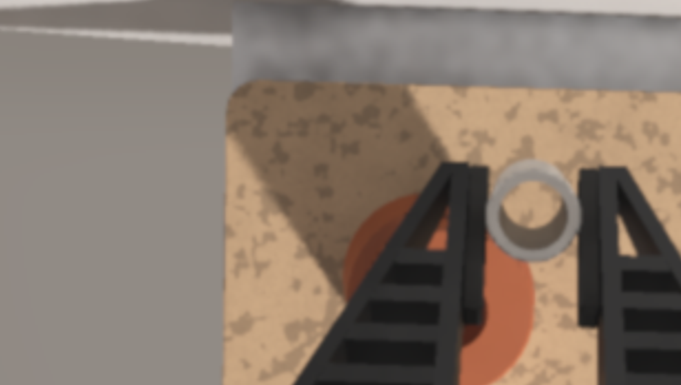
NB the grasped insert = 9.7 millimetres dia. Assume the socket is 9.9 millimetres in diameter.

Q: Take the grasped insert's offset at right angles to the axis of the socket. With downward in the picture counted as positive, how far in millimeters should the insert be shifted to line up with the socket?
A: +15 mm
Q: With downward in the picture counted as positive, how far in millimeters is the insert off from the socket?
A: -15 mm
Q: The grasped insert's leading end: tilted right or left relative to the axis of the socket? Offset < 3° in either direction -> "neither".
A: right
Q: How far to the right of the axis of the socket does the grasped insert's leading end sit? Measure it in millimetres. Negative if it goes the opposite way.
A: 9
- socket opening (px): [450, 312]
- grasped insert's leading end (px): [531, 198]
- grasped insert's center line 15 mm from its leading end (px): [532, 207]
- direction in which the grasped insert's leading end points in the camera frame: [0.03, -0.07, 1.00]
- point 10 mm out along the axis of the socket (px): [458, 325]
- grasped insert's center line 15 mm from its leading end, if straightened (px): [553, 208]
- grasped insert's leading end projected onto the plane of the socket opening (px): [519, 193]
